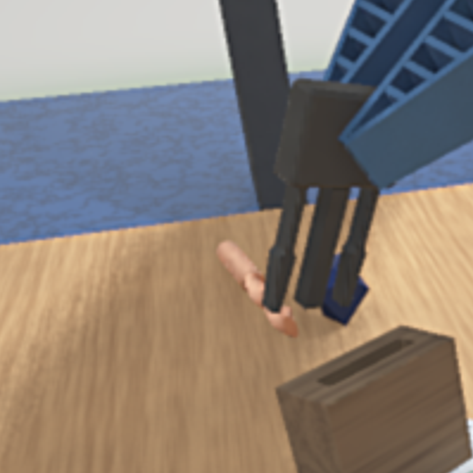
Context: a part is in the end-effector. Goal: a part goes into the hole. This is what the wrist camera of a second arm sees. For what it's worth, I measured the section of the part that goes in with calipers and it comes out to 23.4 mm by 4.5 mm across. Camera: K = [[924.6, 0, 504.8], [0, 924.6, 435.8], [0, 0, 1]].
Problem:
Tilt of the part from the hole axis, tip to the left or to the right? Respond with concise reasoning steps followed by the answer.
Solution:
Tip at [307, 305]
30 mm back along its center line: [338, 174]
If it were straight, that would be at [273, 166]
The difference has a component of 61.3 px to the right
At about 5.0 px/mm, that's 61.3 / 5.0 = 12.3 mm
Its tail end leans asin(12.3 / 30) = 24° that way, so its tip points to the left
=> Left

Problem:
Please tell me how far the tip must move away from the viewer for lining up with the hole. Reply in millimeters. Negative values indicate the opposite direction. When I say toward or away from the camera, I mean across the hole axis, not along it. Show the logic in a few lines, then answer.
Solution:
Tip at [307, 305], hole at [367, 360]
Gap along the axis ≈ 9.7 mm
Pushed straight in, it lands at [316, 345]
Its miss has a component of 24.9 px away from the viewer
Scale that way ≈ 1.74 px/mm
Offset = 24.9 / 1.74 = 14.3 mm
=> -14.3

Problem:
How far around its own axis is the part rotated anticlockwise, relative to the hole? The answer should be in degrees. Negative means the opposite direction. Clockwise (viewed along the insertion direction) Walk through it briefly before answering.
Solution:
Across its tip, its midline runs from [266, 309] to [345, 301]
Matched to the hole, that would run from [267, 310] to [343, 300]
So it's rolled about 3° clockwise
=> -3

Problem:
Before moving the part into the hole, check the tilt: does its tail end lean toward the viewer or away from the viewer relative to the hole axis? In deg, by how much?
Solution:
Toward, 9 degrees

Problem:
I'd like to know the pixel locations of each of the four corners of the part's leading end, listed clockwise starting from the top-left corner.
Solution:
[260, 304], [339, 296], [350, 306], [272, 314]

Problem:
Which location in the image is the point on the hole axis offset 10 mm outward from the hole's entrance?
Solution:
[357, 317]

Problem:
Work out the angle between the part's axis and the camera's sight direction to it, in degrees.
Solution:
65 degrees

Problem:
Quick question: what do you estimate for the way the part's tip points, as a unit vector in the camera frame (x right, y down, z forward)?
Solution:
[-0.32, 0.81, 0.49]

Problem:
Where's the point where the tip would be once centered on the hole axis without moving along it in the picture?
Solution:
[358, 318]
